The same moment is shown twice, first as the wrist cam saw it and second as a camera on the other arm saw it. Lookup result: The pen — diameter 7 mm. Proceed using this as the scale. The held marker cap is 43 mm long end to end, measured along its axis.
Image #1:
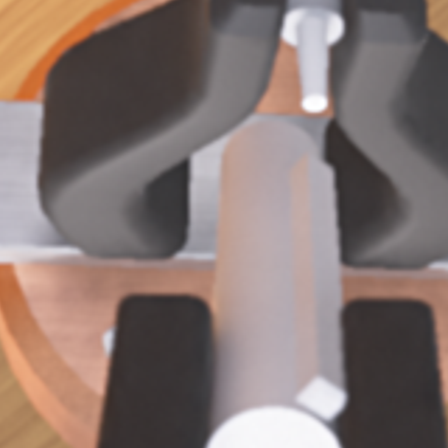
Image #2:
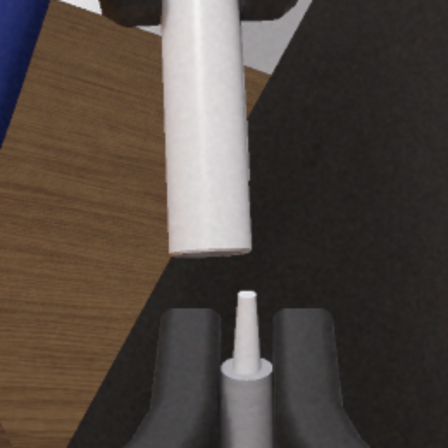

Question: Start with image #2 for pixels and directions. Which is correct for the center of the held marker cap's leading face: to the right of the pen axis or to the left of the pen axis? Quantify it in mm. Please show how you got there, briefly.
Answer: Leading end at [210, 254], pen at [247, 294]
Gap along the axis ≈ 5.9 mm
Pushed straight on, it lands at [210, 301]
Its miss has a component of 36.1 px left
Scale that way ≈ 8.37 px/mm
Offset = 36.1 / 8.37 = 4.3 mm
Final answer: Left, 4.3 mm
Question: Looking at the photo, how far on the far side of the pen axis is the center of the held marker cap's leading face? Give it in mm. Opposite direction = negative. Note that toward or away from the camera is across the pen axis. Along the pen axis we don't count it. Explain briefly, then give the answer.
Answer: Image #2: leading end at [210, 254], pen at [247, 294]
Image #1: leading end at [270, 163], pen at [314, 103]
Let g be the gap along the axis, d the offset away from image #2's camera, and s the offset to the right in image #2
s ≈ -4.3 mm
In image #2 it looks 4.6 mm out along the axis: 0.92 g + 0.39 d + 0.01 s = 4.6
In image #1 it looks 5.5 mm out along the axis: 0.8 g - 0.59 d + 0.08 s = 5.5
Solving: g = 5.9 mm, d = -1.9 mm
Final answer: -1.9
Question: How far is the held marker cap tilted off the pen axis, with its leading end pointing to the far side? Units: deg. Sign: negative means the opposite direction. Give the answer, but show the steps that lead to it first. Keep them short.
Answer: If it were straight, the held marker cap would be seen about 69° from end-on
It's seen about 94° from end-on
Its tail end leans 94 - 69 = 25° to the far side, so its leading end points to the near side
Final answer: -25
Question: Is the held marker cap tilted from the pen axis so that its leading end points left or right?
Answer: Right
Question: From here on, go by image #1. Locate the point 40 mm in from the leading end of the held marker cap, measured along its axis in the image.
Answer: [272, 435]
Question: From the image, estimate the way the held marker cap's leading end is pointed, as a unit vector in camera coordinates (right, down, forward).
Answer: [0.00, -0.39, 0.92]
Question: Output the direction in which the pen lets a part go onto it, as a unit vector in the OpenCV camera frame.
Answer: [-0.02, -0.74, 0.67]
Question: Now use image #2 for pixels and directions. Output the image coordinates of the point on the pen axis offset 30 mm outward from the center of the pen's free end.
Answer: [247, 48]
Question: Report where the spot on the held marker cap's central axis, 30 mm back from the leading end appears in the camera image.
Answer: [199, 10]
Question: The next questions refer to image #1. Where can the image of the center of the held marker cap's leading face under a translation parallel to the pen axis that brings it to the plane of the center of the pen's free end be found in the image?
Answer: [269, 113]
